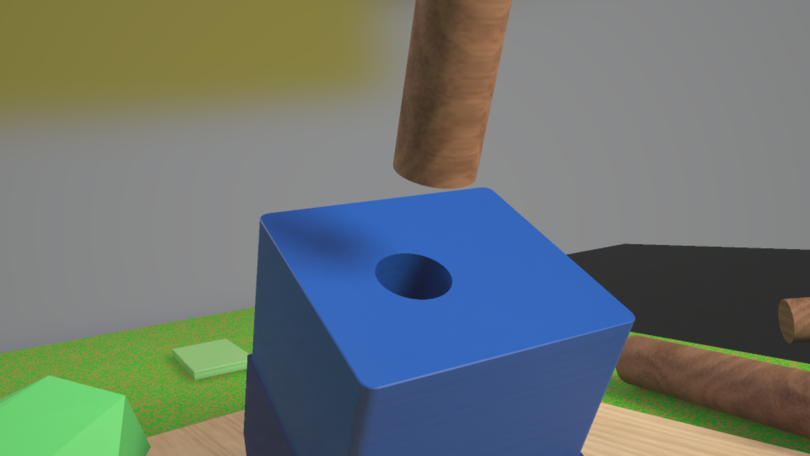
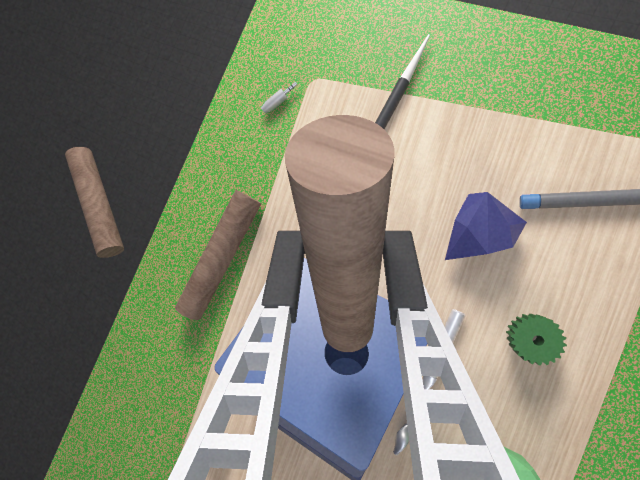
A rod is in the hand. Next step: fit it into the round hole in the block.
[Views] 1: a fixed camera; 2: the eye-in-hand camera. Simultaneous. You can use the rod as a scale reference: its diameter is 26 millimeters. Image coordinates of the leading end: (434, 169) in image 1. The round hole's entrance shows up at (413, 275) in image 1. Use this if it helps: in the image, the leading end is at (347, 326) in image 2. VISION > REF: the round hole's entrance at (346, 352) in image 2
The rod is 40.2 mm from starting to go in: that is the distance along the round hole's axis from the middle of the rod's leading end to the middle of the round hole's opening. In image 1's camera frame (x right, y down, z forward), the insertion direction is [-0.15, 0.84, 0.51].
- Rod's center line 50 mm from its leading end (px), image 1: (462, 4)
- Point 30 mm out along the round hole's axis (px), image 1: (428, 198)
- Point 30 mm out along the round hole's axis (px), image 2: (347, 334)
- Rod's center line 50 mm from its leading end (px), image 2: (345, 283)
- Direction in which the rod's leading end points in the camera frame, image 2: [0.10, 0.51, 0.85]
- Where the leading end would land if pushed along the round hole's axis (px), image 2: (346, 352)
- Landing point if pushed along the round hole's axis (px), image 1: (413, 275)
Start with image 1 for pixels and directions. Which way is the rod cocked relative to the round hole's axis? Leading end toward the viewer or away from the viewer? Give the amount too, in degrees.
Toward, 3 deg
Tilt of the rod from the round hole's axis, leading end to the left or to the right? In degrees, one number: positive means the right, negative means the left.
1
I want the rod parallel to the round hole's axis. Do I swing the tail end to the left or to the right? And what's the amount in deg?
Right, 1 deg
